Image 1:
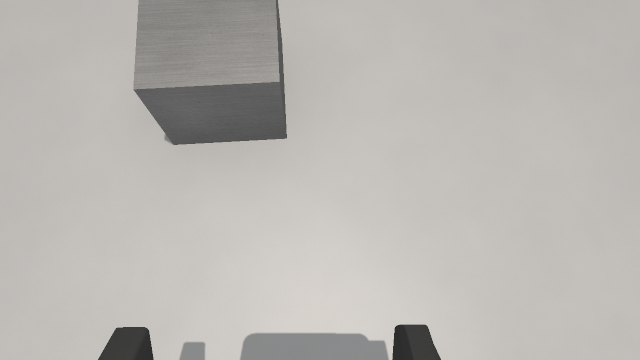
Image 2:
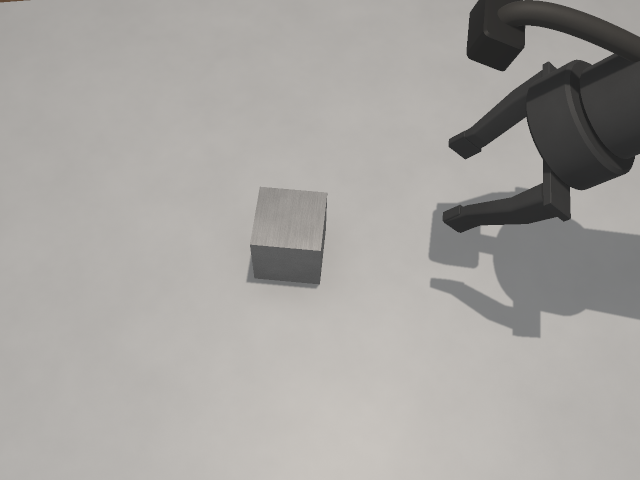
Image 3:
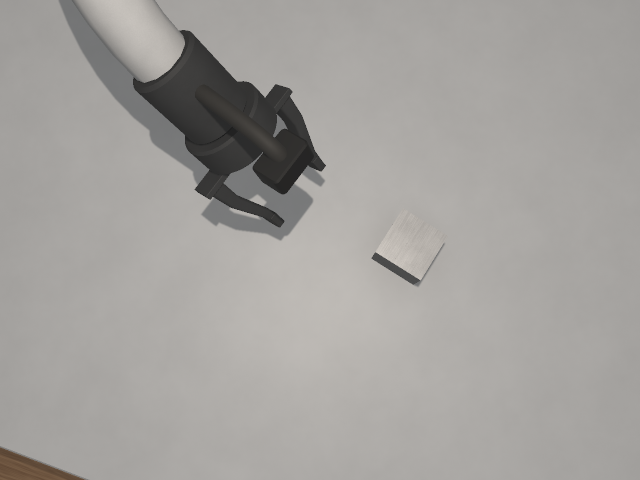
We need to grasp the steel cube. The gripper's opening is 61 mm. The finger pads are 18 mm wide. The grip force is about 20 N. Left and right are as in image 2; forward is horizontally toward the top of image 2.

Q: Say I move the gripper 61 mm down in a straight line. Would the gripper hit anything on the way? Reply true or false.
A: false
